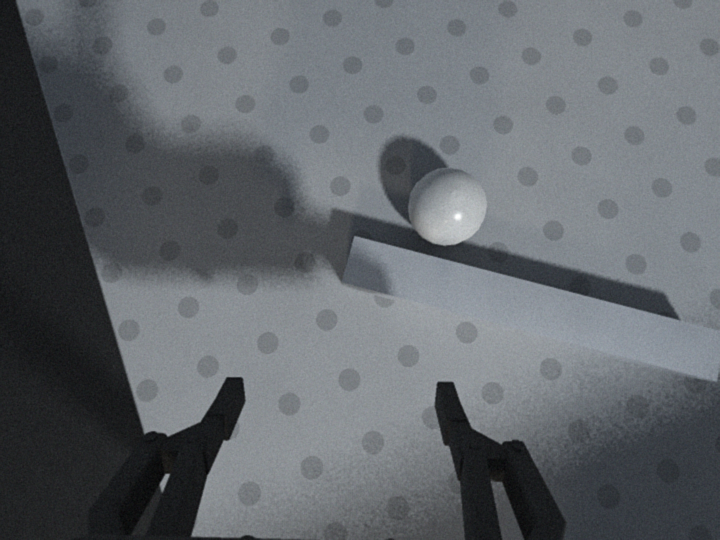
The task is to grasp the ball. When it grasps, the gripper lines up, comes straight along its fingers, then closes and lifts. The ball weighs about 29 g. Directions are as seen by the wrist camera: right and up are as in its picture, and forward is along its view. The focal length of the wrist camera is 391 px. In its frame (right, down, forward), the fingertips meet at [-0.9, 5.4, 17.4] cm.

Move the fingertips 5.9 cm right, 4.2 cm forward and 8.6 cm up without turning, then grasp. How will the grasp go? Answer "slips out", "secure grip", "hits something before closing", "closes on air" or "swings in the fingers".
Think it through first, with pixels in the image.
Open fingertips: [373, 210] and [527, 213]
Their height above the table: 3.7 cm
Way in: clear.
The fingers overlap it by 0.6 cm from their tips.
They meet a corner or a slope.
That's too steep for friction to hold.
Answer: slips out

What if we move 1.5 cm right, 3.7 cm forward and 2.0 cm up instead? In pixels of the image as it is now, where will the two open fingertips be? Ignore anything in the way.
[293, 330] and [450, 334]

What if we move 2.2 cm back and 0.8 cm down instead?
[228, 427] and [446, 432]

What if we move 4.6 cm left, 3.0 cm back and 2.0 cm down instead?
[98, 468] and [327, 473]

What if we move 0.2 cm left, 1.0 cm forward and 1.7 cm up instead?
[247, 347] and [427, 351]

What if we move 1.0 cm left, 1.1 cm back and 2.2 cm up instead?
[213, 344] and [416, 348]

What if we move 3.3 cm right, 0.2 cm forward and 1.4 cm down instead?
[320, 417] and [508, 422]

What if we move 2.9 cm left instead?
[180, 389] and [371, 393]

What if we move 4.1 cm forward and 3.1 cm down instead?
[266, 422] and [420, 425]
